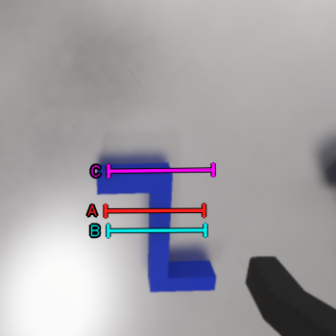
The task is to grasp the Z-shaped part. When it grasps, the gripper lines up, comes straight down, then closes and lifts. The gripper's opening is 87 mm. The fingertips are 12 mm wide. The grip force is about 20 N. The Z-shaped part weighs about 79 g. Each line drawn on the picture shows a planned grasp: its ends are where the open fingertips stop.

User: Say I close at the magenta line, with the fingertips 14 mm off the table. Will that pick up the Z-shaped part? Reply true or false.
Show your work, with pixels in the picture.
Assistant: Open fingertips: [108, 171] and [213, 169]
Way in: a finger hits the Z-shaped part at [98, 182].
Answer: false
